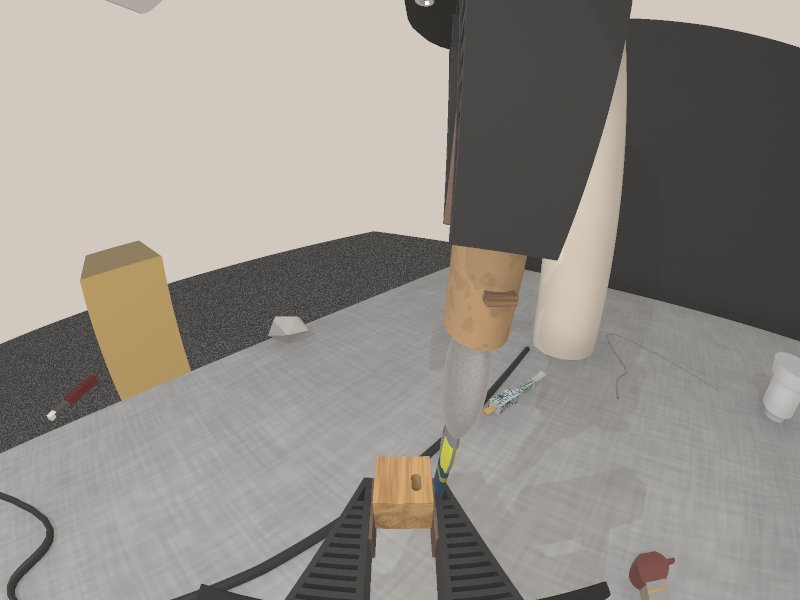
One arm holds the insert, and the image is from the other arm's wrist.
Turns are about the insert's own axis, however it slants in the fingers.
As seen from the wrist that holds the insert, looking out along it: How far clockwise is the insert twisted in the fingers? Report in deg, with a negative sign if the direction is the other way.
-10.8
